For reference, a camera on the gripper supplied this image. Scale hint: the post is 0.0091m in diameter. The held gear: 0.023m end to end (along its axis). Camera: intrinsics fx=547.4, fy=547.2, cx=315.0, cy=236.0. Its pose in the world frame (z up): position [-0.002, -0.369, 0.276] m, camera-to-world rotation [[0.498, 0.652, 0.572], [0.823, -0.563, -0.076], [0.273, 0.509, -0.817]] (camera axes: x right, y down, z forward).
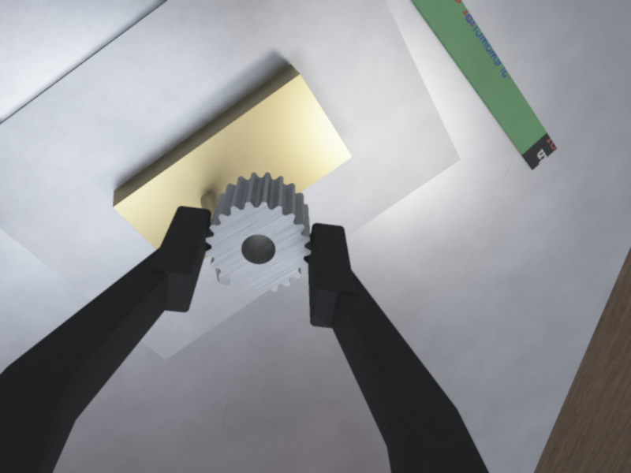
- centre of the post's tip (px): [228, 276]
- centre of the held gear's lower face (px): [262, 215]
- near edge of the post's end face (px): [225, 269]
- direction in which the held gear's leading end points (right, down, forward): [-0.03, -0.47, 0.88]
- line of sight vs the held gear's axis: 26°
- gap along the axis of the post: 28 mm
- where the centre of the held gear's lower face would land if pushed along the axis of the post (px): [248, 179]
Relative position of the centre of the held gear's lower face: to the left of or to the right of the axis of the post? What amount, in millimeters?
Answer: 18 mm right
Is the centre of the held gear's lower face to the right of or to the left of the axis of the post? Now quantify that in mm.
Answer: 18 mm right
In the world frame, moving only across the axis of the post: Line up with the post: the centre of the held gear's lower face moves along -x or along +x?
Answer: +x
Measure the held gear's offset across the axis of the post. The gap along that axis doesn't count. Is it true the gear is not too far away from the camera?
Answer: Yes
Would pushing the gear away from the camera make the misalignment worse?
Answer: No
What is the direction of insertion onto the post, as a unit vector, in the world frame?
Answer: [0.00, 0.00, -1.00]
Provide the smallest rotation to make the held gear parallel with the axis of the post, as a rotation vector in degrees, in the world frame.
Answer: [-10, 11, 0]
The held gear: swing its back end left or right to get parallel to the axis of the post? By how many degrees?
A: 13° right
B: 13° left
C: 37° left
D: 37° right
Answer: A
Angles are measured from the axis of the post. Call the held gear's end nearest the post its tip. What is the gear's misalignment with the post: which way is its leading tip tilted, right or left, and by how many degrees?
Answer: Right, 13 degrees
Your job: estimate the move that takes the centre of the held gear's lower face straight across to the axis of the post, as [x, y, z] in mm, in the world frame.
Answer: [30.6, -31.2, 0.0]
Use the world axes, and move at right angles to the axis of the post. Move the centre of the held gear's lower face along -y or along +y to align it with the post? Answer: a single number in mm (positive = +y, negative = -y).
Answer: -31
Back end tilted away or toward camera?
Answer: toward
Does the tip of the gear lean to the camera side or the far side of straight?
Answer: It leans to the far side, by 7°.
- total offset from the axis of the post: 44 mm
